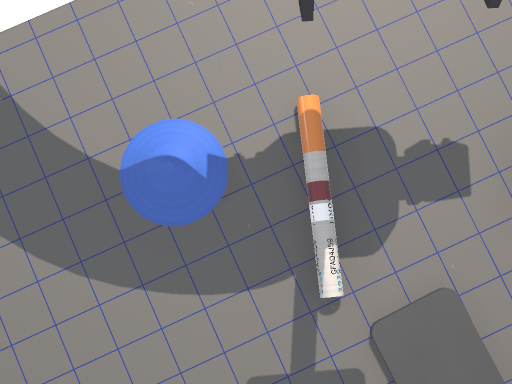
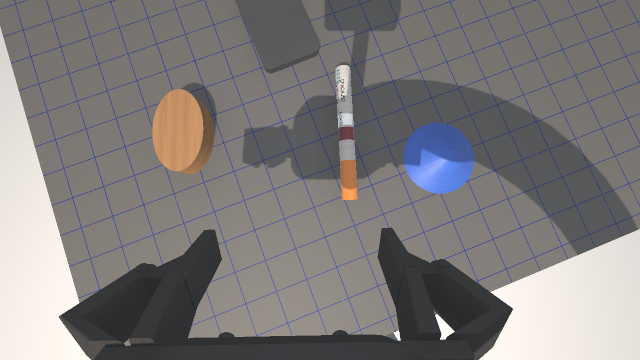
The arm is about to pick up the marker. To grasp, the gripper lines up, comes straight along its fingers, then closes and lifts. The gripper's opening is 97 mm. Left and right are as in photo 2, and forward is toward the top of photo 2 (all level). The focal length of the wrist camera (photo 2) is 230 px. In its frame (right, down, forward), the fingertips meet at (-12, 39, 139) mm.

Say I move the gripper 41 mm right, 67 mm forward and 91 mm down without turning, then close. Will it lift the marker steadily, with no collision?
Yes.

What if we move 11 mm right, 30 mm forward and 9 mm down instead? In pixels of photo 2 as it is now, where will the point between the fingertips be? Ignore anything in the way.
(318, 195)

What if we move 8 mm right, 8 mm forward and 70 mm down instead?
(313, 220)

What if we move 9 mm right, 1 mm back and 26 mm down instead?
(314, 238)
